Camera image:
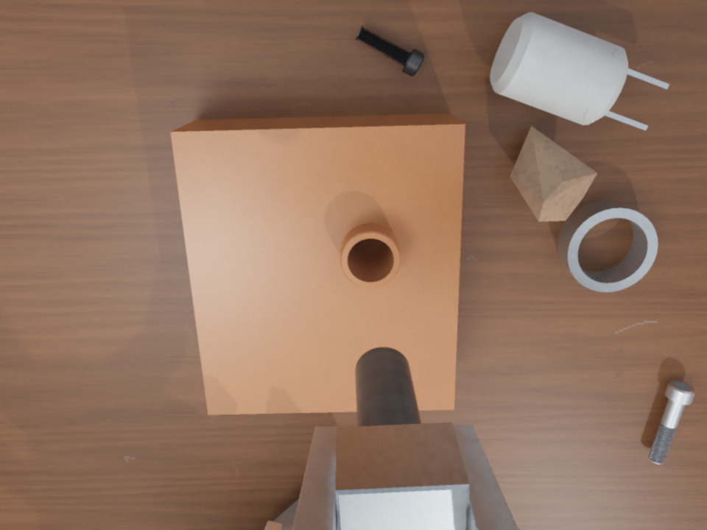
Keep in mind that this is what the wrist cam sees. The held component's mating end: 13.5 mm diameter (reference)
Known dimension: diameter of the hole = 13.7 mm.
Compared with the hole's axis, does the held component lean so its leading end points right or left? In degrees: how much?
1° left
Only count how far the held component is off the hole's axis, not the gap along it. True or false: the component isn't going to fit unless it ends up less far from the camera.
True
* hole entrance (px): (370, 260)
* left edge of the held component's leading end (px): (358, 370)
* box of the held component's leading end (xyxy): [358, 348, 405, 389]
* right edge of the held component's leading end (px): (405, 367)
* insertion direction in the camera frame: [0.00, -0.35, 0.94]
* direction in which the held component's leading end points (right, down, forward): [-0.02, -0.36, 0.93]
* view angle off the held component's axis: 31°
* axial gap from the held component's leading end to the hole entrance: 0.0348 m
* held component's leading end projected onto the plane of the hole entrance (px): (377, 309)
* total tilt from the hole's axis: 1°
